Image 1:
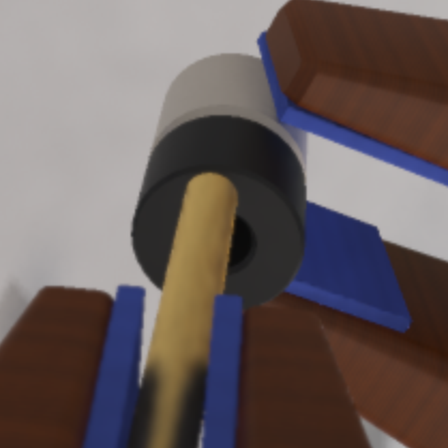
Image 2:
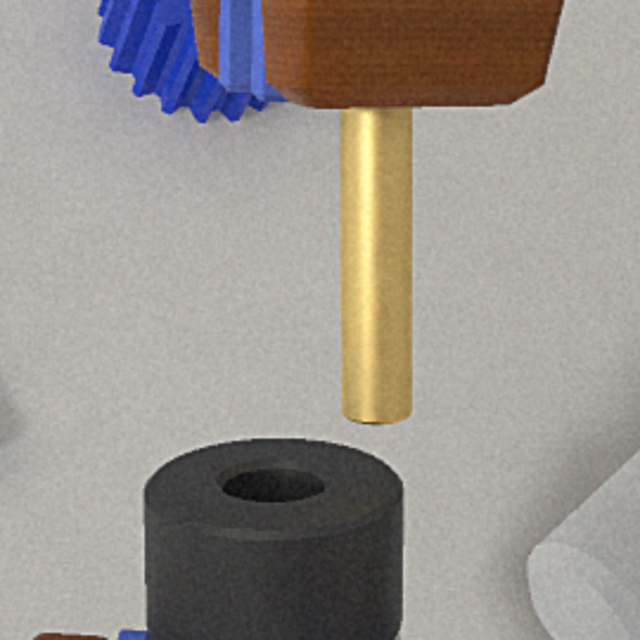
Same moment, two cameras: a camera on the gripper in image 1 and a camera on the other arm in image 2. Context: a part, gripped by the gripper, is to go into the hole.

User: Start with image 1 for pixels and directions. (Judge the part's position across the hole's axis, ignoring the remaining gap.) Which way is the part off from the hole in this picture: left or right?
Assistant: left
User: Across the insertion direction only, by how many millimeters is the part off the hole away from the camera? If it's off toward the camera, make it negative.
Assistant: -7 mm
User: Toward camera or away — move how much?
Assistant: 7 mm away from the camera.
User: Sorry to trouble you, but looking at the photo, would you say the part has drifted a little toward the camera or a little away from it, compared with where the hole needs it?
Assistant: toward
